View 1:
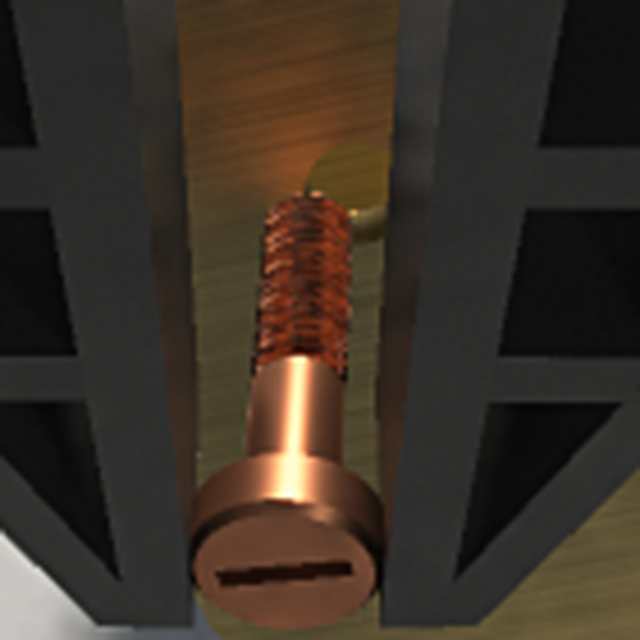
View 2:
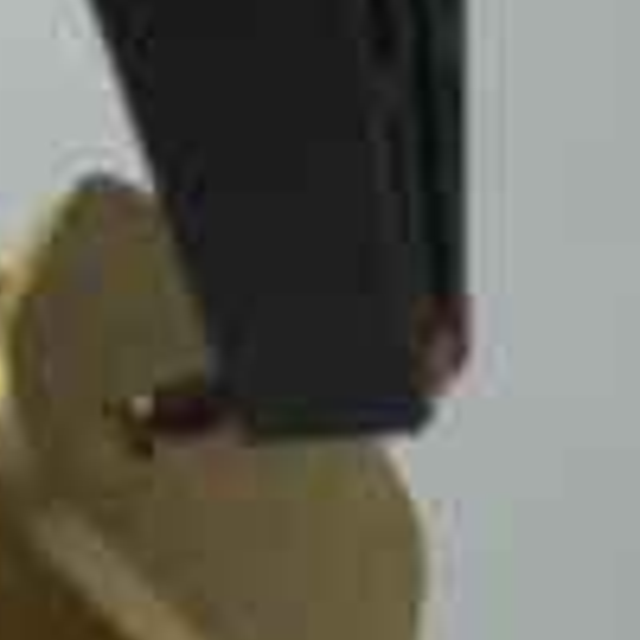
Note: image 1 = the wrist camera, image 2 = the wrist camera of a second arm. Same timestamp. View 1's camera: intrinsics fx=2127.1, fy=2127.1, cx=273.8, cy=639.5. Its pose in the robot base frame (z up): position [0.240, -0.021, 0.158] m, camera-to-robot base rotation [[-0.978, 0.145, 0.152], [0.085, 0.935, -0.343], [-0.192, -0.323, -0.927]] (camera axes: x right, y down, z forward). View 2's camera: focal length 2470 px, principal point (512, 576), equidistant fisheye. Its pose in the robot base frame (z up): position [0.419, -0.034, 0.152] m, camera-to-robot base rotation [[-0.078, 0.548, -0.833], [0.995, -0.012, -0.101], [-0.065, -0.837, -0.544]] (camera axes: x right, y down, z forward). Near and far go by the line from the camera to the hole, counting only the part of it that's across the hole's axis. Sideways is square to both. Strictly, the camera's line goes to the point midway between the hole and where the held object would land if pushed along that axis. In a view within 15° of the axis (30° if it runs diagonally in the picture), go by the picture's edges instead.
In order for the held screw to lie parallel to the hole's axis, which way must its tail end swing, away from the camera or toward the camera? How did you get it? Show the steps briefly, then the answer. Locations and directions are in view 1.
If it were straight, the held screw would be seen about 25° from end-on
It's seen about 41° from end-on
Its tail end leans 41 - 25 = 16° away from the camera, so its tip points toward the camera
Final answer: toward

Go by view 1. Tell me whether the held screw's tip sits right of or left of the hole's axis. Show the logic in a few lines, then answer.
Tip at (309, 226), hole at (358, 194)
Gap along the axis ≈ 3.7 mm
Pushed straight in, it lands at (308, 197)
Its miss has a component of 49.3 px left
Scale that way ≈ 18.01 px/mm
Offset = 49.3 / 18.01 = 2.7 mm
Final answer: left

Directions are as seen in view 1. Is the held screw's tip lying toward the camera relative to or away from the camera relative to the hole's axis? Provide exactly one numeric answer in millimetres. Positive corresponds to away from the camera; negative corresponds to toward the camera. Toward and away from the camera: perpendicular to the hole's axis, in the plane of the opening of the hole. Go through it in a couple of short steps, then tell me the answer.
View 1: tip at (309, 226), hole at (358, 194)
View 2: tip at (155, 418), hole at (131, 430)
Let g be the gap along the axis, d the offset away from view 1's camera, and s the offset to the right in view 1
s ≈ -2.7 mm
In view 1 it looks 1.5 mm out along the axis: 0.41 g + 0.91 d + 0.03 s = 1.5
In view 2 it looks 2.1 mm out along the axis: 0.89 g + 0.06 d + 0.44 s = 2.1
Solving: g = 3.7 mm, d = 0.1 mm
Final answer: +0.1

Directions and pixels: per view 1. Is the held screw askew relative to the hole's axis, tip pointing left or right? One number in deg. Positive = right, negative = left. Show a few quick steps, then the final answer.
Tip at (309, 226)
20 mm back along its center line: (289, 503)
If it were straight, that would be at (312, 411)
The difference has a component of 28.2 px left
At about 21.05 px/mm, that's 28.2 / 21.05 = 1.3 mm
Its tail end leans asin(1.3 / 20) = 4° that way, so its tip points right
Final answer: +4
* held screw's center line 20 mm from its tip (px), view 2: (379, 350)
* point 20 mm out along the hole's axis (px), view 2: (317, 297)
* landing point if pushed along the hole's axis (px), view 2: (122, 443)

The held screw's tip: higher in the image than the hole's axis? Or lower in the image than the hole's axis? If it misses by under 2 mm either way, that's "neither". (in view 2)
neither
